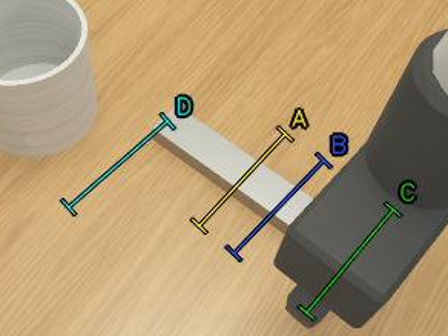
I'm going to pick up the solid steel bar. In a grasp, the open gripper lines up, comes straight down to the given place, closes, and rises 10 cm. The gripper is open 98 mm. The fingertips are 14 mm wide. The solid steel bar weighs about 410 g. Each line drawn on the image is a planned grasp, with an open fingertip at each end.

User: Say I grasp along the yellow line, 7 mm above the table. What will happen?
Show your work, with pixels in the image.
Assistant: Open fingertips: (199, 225) and (285, 134)
Way in: clear.
The fingers overlap it by 7 mm from their tips.
Width at the pads: 26 mm
Once gripped, the pads press on it head-on.
Weight: about 410 g
Center of mass: (245, 179), 1 mm horizontally from the middle of where it's gripped
The pads can hold that.
Answer: It's held firmly, and lifts cleanly.
